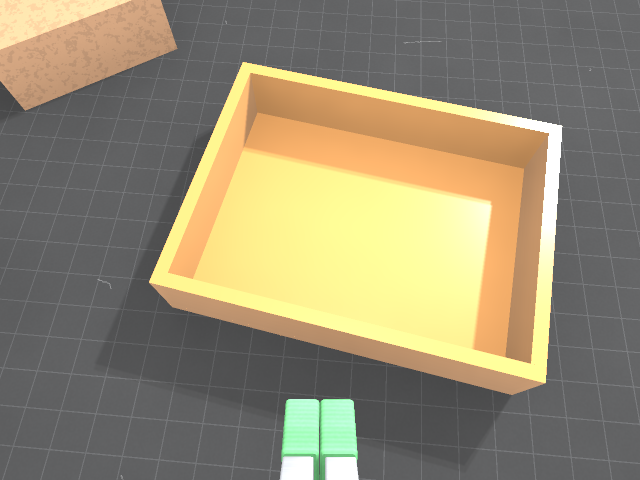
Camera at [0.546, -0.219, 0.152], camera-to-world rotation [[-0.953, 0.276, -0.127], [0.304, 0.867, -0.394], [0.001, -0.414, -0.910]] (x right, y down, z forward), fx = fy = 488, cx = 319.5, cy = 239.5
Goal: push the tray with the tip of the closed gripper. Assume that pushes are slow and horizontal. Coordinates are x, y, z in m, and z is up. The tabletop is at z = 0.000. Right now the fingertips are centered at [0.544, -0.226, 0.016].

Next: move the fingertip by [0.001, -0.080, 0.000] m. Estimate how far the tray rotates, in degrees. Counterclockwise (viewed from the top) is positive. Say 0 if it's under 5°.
-38

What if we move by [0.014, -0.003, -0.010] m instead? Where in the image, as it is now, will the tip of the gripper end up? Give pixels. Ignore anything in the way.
[267, 437]
